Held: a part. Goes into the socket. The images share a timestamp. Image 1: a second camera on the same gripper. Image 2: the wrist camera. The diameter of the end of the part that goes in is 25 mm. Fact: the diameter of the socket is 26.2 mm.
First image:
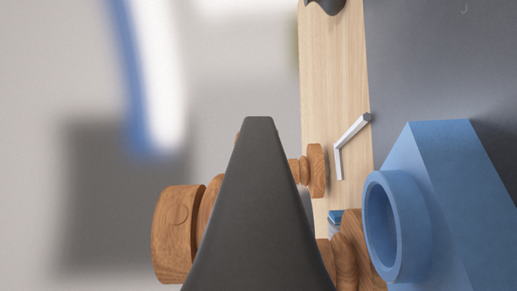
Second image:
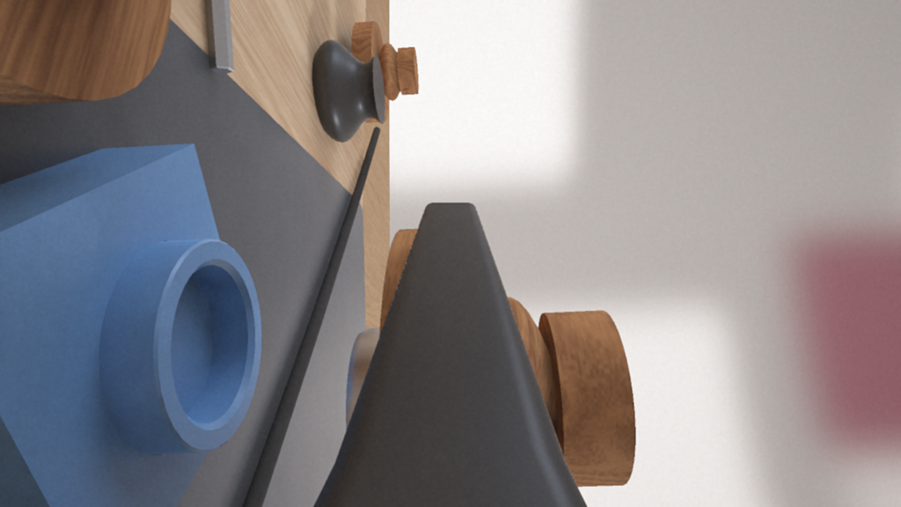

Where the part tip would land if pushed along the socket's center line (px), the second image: (225, 407)

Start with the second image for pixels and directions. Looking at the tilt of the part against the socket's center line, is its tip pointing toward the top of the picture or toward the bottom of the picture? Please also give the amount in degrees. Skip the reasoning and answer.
0 degrees

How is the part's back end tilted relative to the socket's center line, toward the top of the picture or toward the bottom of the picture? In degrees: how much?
0 degrees
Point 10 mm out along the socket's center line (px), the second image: (278, 339)
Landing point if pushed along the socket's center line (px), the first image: (391, 224)
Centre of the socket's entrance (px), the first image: (378, 224)

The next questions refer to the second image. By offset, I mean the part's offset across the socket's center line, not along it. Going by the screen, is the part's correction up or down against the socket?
The correction is up on the screen.
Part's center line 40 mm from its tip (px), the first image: (173, 232)
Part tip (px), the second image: (363, 402)
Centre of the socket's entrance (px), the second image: (219, 342)
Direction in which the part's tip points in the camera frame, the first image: [1.00, -0.05, -0.04]
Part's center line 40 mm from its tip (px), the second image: (601, 394)
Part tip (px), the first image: (309, 227)
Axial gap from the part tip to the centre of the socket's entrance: 23.7 mm

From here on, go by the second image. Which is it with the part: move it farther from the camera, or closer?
Move it closer to the camera, 3.4 mm.

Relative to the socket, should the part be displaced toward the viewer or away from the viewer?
Toward the viewer
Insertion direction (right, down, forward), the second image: [-1.00, 0.05, 0.04]

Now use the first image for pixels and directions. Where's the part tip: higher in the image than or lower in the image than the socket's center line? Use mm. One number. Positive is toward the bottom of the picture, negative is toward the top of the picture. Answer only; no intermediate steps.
0.2
